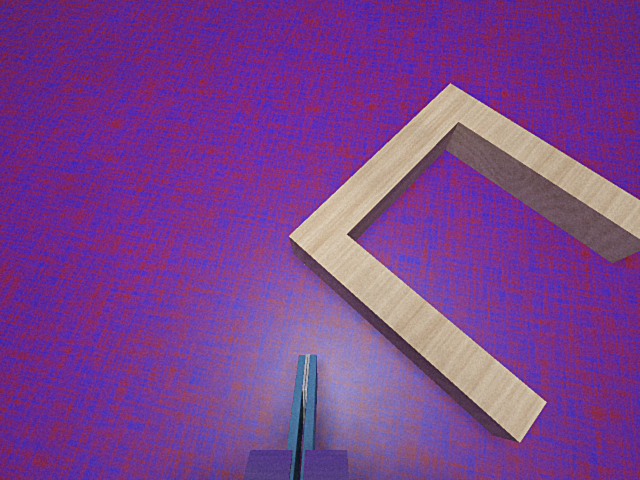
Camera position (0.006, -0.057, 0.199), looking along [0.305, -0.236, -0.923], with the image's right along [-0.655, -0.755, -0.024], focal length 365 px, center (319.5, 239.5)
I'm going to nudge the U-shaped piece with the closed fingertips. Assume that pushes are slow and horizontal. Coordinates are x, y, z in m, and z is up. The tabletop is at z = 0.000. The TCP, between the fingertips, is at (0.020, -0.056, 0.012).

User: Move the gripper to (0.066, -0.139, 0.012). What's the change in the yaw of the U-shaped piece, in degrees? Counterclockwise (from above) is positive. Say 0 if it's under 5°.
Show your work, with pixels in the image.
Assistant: The push goes from (308, 368) to (366, 205).
In the image, it goes mostly up.
The center of mass is at (446, 220).
The push's line passes left of the center of mass.
Pushing up, left of the center of mass, turns it clockwise.
Answer: -19

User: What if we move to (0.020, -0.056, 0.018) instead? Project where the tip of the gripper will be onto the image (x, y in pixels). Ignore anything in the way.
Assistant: (307, 368)

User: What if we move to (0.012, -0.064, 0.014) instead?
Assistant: (331, 371)

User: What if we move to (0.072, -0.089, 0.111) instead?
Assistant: (262, 133)

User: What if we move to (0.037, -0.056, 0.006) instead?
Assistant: (288, 344)
